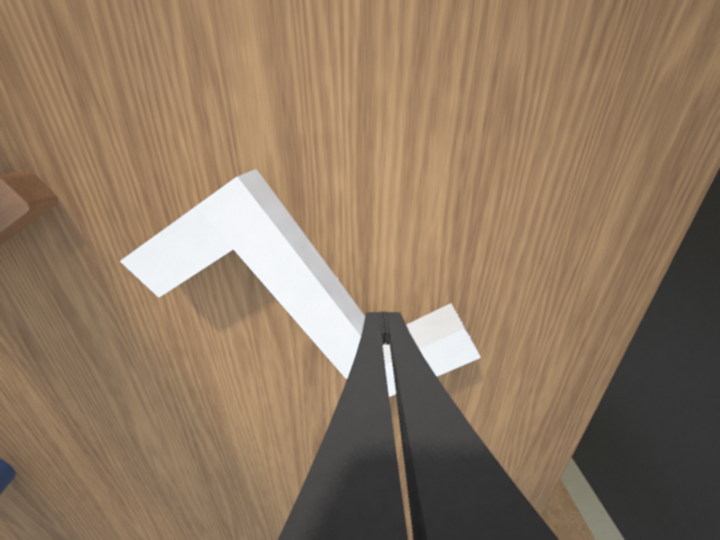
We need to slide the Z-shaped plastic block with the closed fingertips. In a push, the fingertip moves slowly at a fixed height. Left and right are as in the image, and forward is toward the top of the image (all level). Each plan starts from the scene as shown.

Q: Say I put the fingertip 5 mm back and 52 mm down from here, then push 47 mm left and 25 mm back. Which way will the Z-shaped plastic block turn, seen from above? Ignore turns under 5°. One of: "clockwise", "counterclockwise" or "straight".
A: straight

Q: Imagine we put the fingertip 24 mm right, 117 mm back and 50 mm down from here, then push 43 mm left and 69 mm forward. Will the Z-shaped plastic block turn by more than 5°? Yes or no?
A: No

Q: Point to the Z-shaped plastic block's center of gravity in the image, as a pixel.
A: (319, 300)

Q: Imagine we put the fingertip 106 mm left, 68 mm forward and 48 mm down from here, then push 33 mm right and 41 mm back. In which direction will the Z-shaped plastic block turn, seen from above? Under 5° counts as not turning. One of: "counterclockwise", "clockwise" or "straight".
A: straight

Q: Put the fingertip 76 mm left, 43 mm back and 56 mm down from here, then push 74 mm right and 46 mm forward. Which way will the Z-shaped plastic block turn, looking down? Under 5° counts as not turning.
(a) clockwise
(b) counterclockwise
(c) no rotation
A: a

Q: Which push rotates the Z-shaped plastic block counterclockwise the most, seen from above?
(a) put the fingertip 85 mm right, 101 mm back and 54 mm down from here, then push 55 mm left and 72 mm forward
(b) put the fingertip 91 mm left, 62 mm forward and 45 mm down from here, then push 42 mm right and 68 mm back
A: (a)

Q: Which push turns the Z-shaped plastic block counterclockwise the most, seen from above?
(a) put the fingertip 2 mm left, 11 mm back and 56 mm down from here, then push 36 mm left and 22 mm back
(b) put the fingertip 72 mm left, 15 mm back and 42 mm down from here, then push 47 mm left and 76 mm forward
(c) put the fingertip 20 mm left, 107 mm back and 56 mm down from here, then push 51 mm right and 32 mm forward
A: (c)
